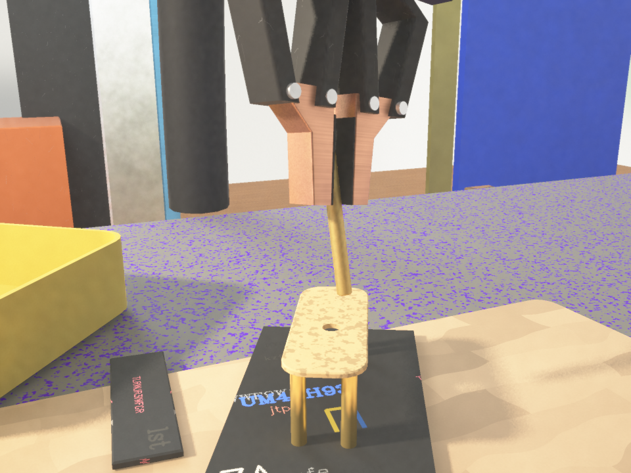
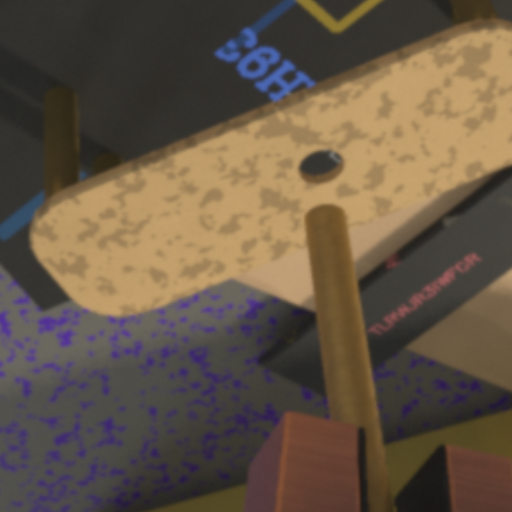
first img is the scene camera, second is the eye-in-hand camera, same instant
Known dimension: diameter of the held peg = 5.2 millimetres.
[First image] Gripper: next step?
Tilt the held peg's back end 6.9 degrees right and 7.3 degrees to the near side, pivoting on its tip. Shift the held peg 4.5 mm left. Then guide it straight in.
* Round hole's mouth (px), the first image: (331, 327)
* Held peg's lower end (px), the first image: (344, 294)
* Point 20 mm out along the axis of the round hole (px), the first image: (331, 272)
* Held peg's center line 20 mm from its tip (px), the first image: (337, 236)
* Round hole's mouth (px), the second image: (321, 167)
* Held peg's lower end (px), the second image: (324, 214)
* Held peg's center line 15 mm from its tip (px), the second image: (340, 322)
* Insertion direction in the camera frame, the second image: [-0.19, -0.59, 0.79]
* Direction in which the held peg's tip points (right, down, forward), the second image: [-0.12, -0.71, 0.69]
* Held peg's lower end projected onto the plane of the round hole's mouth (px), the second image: (306, 147)
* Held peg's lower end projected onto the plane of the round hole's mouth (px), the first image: (344, 327)

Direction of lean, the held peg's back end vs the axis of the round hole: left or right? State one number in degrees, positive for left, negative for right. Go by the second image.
5.5

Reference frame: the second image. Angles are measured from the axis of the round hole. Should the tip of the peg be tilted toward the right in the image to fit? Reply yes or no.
no
